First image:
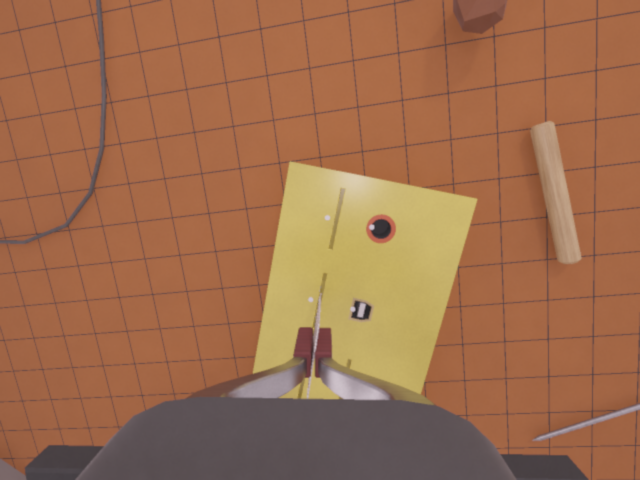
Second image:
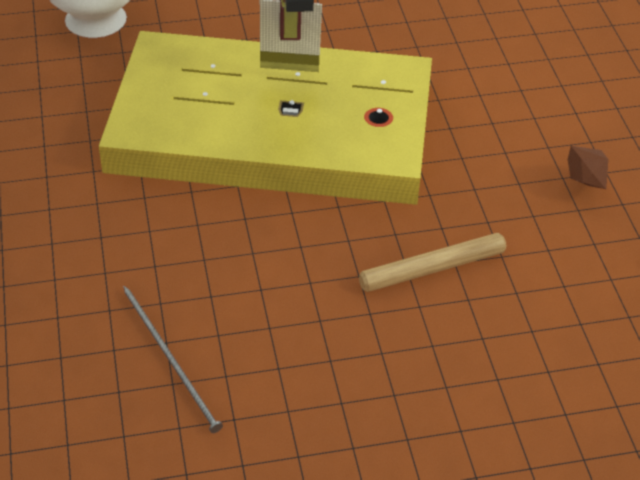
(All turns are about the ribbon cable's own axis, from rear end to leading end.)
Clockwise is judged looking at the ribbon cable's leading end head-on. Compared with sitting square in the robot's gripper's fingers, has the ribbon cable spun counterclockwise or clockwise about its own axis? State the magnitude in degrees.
8 degrees counterclockwise
